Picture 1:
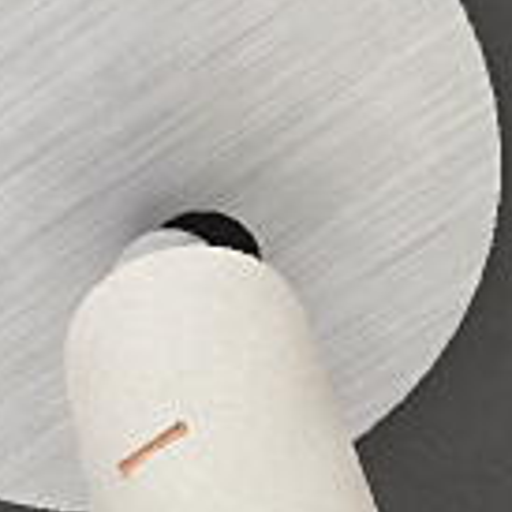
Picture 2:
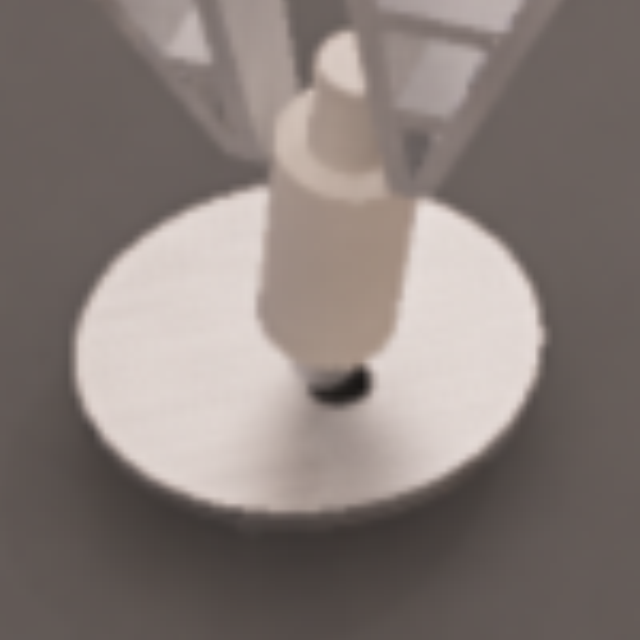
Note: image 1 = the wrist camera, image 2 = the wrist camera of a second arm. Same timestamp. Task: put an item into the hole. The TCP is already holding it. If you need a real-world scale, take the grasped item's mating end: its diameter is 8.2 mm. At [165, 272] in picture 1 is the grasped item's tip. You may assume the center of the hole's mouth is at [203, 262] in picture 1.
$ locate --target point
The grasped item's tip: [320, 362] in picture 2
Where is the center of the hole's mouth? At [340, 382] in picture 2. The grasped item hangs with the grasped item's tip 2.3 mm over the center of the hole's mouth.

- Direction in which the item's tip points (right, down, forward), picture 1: [-0.19, -0.54, 0.82]
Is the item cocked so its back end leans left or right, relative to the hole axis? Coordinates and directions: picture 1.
Right
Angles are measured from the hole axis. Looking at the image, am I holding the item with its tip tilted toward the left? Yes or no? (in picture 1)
Yes
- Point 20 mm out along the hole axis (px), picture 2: [333, 264]
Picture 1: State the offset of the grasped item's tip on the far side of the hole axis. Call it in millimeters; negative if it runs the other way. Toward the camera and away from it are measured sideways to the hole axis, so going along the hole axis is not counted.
-0.1
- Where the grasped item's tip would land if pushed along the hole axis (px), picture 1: [166, 258]
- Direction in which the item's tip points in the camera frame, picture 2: [-0.10, 0.75, 0.65]
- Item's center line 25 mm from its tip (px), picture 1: [220, 473]
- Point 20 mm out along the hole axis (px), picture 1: [196, 396]
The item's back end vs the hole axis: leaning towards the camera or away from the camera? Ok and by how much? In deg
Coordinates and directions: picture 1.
Away, 4.2°
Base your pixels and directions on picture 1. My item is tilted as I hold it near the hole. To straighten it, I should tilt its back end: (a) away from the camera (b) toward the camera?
b
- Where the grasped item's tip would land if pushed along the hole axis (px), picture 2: [321, 375]
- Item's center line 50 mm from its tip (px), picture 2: [357, 92]
